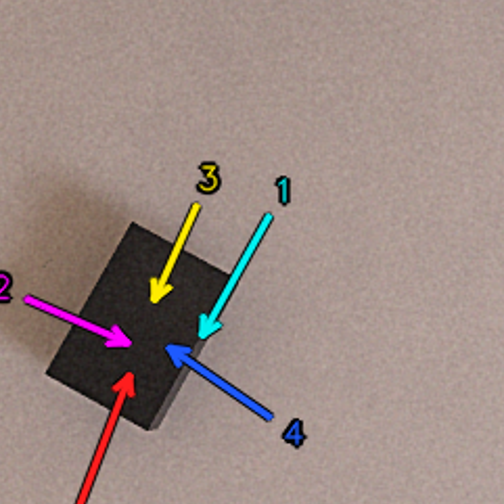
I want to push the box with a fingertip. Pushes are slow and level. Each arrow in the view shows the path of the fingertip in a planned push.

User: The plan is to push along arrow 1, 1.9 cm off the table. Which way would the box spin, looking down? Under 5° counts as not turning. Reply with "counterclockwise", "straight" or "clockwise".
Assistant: clockwise

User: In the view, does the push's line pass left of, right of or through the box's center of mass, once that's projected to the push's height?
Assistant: Right of it

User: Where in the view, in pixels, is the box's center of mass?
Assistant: (145, 327)

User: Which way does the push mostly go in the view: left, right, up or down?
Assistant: down
